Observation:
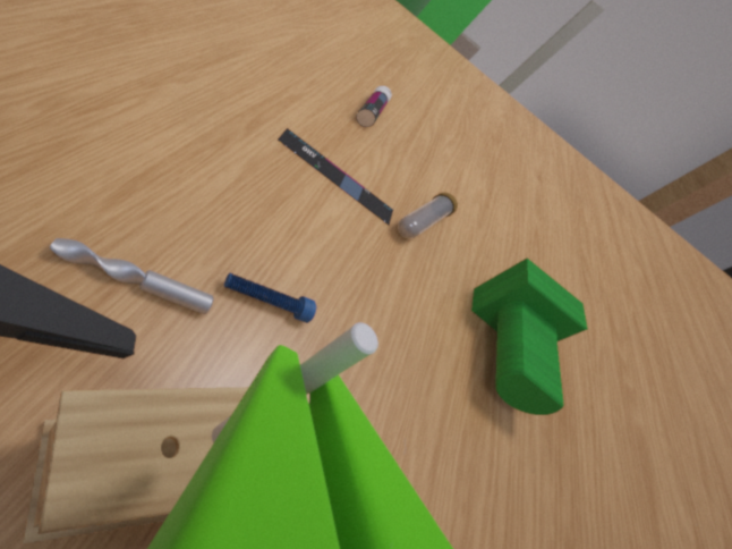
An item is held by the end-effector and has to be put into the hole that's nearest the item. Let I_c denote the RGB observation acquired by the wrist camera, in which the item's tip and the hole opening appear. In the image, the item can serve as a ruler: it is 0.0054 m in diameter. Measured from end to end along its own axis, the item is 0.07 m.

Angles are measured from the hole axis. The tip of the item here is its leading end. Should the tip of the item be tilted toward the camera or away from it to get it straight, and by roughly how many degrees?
Toward the camera, 1.9°
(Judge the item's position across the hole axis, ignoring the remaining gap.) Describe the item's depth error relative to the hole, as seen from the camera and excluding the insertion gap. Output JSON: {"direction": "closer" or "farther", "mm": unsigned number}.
{"direction": "farther", "mm": 4.6}
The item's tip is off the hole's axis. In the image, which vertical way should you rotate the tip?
Up
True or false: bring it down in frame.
False
